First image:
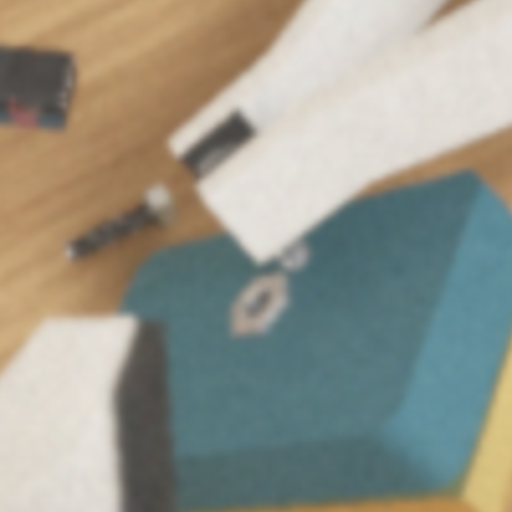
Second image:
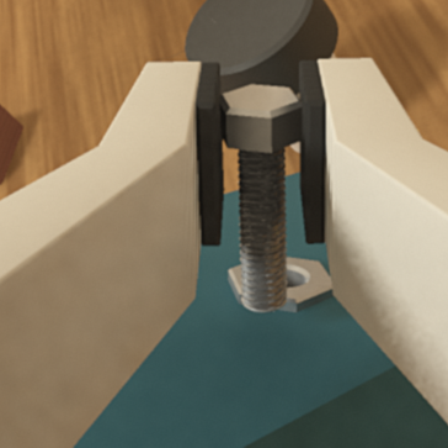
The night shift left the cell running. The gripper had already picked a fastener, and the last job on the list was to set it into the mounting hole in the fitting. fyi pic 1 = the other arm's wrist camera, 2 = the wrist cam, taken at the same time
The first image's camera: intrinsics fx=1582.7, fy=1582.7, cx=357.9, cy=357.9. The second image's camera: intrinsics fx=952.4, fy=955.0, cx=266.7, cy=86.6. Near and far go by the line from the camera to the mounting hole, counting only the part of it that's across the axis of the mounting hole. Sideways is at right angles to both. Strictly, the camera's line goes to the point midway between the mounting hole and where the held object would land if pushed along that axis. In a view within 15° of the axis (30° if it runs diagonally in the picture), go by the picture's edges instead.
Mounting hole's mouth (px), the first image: (256, 302)
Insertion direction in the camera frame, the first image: [0.62, 0.55, 0.56]
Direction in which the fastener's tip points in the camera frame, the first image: [0.53, 0.61, 0.60]
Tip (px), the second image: (264, 301)
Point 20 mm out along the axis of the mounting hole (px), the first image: (188, 243)

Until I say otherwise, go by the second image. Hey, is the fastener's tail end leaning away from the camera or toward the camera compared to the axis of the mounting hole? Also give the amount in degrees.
6 degrees toward
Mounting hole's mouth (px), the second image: (281, 275)

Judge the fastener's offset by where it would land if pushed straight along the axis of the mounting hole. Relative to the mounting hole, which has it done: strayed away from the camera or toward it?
toward
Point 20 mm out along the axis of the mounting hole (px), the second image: (285, 139)
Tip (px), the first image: (297, 259)
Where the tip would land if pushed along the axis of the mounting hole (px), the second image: (263, 316)
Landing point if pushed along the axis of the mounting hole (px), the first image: (304, 265)

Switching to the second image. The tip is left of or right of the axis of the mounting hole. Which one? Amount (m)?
0.002 m left

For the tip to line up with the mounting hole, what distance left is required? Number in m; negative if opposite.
-0.002
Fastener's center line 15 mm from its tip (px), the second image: (262, 195)

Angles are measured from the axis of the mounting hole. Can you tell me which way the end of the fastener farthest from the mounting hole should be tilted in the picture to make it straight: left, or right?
Right
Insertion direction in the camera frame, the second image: [-0.02, 0.97, 0.23]

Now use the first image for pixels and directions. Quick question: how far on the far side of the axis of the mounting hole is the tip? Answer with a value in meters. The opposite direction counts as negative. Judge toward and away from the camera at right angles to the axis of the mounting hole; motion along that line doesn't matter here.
-0.004
